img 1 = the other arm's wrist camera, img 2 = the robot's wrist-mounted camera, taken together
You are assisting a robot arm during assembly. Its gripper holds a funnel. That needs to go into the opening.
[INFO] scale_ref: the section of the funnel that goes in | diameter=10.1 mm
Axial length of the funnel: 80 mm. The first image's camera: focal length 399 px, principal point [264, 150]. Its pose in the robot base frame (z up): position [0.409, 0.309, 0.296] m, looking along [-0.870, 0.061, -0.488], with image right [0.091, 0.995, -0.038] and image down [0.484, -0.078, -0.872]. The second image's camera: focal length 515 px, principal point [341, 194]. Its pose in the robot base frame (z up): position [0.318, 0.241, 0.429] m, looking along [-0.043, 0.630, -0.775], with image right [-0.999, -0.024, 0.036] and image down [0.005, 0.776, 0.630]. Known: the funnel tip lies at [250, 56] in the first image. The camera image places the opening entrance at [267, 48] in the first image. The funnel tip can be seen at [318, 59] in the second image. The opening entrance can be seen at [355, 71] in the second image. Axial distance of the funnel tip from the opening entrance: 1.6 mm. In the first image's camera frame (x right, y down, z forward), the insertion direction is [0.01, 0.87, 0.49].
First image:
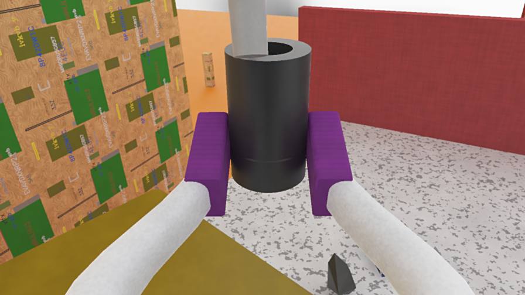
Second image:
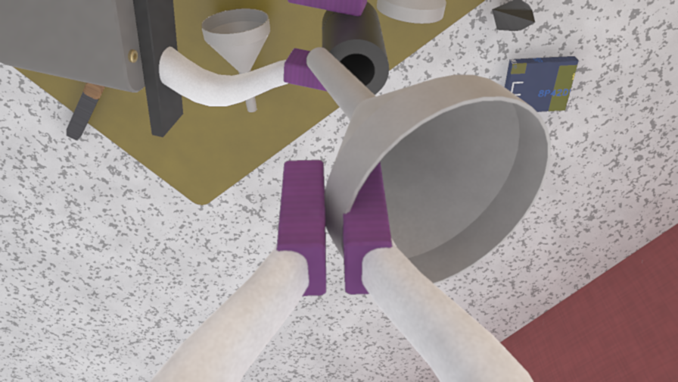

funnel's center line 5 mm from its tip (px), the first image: [249, 34]
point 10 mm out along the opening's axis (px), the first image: [267, 8]
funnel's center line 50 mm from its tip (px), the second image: [388, 136]
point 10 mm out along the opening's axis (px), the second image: [357, 86]
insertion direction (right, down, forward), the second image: [-0.03, -0.65, 0.76]
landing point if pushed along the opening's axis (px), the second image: [318, 56]
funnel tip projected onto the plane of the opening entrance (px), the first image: [250, 63]
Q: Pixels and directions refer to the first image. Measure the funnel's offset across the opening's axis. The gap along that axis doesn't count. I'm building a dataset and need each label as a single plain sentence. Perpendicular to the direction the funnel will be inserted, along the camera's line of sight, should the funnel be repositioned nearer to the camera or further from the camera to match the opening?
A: It should be repositioned further from the camera.
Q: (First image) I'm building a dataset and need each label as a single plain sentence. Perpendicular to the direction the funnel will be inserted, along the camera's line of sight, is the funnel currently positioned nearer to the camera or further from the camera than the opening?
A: It is positioned nearer to the camera.
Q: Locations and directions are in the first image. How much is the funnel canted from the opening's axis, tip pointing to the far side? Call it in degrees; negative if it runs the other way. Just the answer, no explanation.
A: -22
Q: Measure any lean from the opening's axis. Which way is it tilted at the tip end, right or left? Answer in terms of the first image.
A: right
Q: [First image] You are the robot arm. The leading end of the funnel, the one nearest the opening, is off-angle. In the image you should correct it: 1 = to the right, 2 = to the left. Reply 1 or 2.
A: 2
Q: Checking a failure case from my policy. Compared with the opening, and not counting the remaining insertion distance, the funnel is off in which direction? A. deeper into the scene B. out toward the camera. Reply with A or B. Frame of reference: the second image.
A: B
